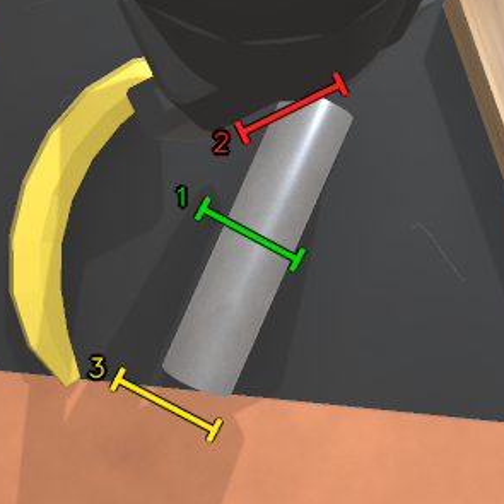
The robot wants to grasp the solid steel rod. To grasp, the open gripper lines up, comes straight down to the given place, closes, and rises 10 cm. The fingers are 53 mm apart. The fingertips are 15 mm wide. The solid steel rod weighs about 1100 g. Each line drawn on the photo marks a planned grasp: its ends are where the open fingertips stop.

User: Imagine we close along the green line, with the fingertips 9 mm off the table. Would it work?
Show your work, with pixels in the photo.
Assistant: Open fingertips: (202, 208) and (297, 259)
Way in: clear.
The fingers overlap it by 27 mm from their tips.
Width at the pads: 36 mm
Once gripped, the pads press on it head-on.
Weight: about 1100 g
Center of mass: (258, 240), 1 mm horizontally from the middle of where it's gripped
The pads can hold that.
Answer: Yes.
